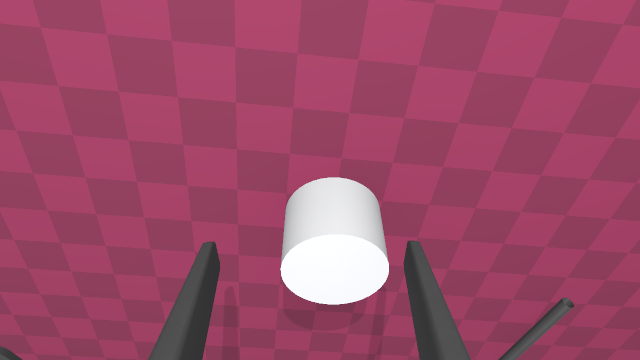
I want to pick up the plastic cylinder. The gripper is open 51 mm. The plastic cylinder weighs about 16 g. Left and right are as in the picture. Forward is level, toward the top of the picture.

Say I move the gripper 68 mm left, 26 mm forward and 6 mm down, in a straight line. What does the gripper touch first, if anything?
The plastic cylinder
